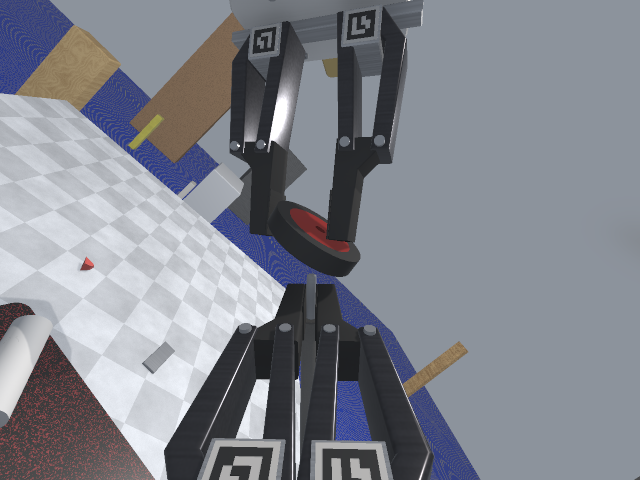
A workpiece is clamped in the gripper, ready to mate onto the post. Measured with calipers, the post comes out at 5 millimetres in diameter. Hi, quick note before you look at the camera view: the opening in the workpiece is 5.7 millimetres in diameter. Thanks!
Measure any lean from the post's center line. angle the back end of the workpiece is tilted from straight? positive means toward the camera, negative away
+13°
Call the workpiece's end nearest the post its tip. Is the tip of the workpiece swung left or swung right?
It's swung left.
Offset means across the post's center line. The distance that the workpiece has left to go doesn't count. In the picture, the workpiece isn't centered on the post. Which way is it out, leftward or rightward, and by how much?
Leftward, 1 mm
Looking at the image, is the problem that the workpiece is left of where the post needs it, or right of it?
It's left of it.
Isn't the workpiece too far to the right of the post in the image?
No
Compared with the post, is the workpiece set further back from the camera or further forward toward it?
Further forward
